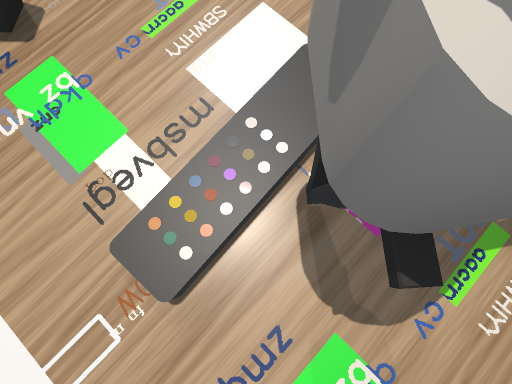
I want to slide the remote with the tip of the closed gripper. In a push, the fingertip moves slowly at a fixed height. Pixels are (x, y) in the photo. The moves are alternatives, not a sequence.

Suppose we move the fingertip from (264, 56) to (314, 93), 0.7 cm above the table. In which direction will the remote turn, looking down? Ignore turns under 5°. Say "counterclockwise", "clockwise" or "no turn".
clockwise

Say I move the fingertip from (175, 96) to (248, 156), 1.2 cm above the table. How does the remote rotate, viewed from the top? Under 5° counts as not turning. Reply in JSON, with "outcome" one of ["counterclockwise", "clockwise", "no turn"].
{"outcome": "clockwise"}

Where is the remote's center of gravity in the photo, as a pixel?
(244, 164)

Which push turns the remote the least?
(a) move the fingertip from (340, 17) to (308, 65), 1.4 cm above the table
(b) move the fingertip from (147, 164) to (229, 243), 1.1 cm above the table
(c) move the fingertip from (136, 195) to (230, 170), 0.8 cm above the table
(a)

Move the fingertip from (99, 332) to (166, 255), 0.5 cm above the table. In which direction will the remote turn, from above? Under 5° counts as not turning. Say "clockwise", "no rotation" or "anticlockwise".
no rotation

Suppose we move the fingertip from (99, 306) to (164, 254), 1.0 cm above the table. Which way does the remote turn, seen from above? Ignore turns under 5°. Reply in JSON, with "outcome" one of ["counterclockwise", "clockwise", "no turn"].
{"outcome": "no turn"}

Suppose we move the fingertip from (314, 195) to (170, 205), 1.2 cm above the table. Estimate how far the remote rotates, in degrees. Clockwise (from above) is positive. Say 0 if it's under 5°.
23

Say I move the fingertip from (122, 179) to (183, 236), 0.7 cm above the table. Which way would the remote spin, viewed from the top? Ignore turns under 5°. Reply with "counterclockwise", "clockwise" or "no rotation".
counterclockwise

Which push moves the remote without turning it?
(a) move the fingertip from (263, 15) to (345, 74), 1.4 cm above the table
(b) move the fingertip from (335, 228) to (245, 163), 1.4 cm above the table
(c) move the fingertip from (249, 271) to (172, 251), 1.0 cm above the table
(b)

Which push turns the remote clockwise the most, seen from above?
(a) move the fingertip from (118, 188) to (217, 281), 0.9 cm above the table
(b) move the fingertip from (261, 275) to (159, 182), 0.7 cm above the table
(b)

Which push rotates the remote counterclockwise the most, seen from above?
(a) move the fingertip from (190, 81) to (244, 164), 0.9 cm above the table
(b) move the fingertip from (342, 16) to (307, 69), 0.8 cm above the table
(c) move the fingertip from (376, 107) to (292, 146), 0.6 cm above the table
(c)

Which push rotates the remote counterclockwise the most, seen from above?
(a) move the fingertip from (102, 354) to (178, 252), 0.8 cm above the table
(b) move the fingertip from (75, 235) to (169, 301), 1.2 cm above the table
(b)
